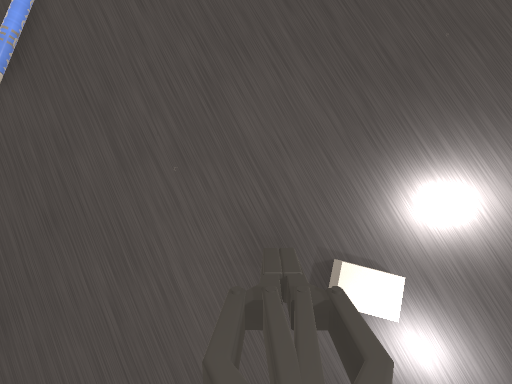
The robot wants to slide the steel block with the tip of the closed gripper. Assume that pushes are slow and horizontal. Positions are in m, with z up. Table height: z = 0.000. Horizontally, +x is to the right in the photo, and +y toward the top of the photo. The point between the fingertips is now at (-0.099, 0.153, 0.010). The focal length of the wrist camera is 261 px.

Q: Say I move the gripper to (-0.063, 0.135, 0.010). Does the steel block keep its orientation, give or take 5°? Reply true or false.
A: false
